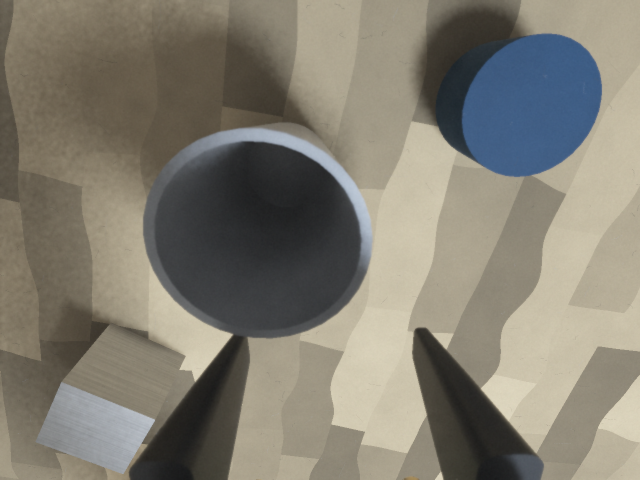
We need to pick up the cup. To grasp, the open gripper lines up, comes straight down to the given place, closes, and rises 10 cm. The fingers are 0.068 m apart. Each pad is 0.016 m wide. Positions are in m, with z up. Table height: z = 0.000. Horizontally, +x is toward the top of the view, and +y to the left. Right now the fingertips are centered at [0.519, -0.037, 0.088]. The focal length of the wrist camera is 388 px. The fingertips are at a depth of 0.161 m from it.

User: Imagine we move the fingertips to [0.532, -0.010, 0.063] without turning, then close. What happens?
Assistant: It slips out as the fingers close.
